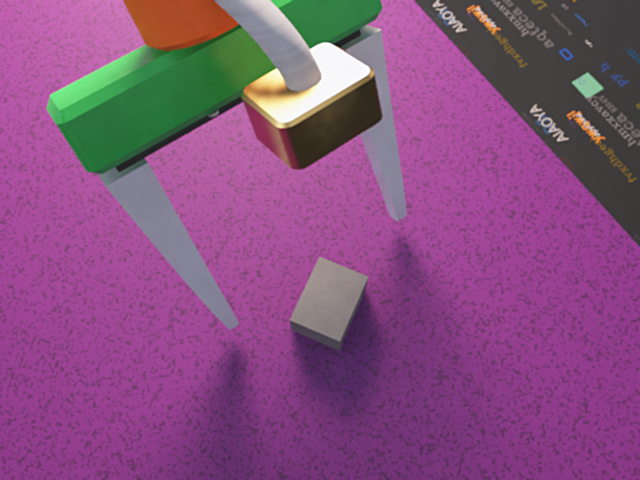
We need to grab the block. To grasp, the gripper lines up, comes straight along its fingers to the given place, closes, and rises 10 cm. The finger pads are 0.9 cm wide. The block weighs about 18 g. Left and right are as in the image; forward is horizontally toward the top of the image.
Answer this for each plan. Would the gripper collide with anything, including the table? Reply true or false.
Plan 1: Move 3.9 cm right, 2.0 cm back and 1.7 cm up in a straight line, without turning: false
